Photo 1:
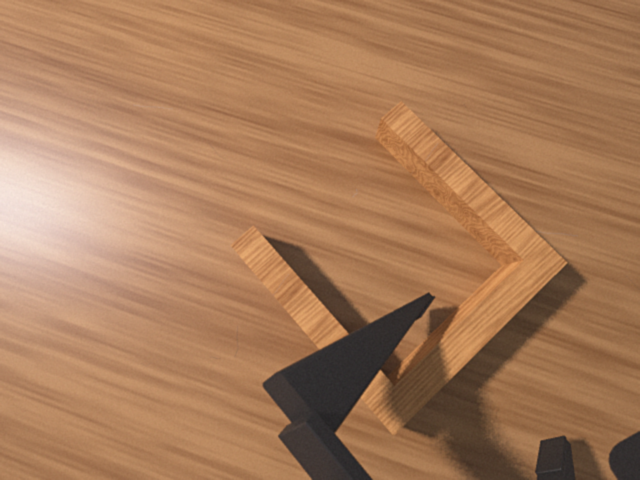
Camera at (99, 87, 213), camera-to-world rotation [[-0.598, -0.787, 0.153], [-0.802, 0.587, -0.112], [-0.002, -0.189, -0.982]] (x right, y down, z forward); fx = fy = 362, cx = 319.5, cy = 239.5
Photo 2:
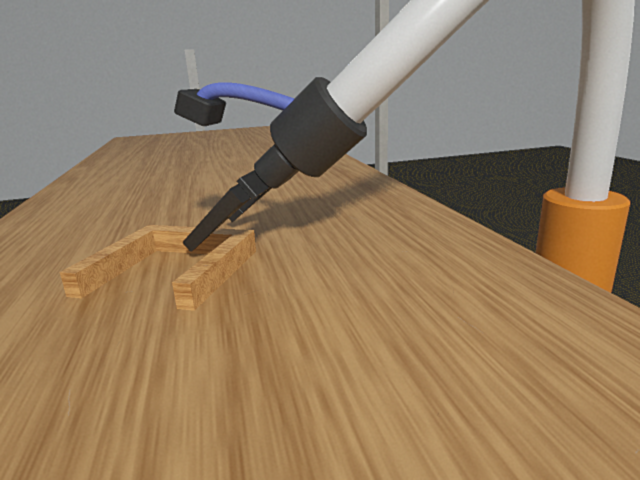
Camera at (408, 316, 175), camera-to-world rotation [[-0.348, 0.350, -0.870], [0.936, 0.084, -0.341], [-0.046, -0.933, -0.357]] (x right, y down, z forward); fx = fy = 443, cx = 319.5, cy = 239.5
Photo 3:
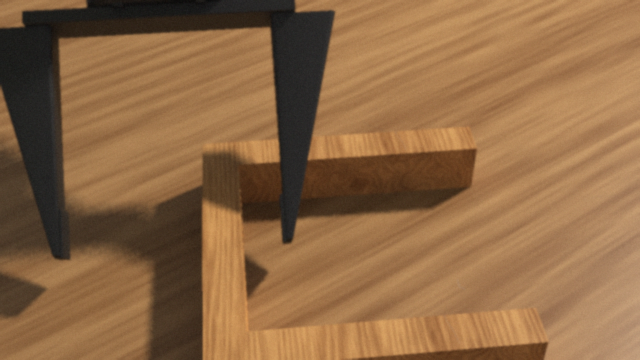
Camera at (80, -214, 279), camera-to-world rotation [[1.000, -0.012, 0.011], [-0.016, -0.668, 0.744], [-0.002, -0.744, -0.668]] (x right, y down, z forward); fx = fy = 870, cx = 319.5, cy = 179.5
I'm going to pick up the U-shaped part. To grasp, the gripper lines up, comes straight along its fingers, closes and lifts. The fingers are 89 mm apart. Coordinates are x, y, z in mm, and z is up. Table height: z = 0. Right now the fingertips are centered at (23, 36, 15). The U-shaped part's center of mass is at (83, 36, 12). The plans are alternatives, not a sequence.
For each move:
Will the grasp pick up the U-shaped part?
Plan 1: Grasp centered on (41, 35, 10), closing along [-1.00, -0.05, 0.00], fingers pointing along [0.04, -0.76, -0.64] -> Yes.
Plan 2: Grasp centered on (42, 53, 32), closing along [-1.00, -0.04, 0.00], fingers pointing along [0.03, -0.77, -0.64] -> No.
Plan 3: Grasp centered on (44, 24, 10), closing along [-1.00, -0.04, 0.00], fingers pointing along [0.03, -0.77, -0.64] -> Yes.
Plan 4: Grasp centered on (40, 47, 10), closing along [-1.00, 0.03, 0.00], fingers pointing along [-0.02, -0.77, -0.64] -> Yes.
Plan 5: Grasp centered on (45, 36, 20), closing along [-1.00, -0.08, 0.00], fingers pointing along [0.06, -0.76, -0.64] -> Yes.
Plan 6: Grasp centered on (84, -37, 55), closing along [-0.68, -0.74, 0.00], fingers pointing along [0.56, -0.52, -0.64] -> No.
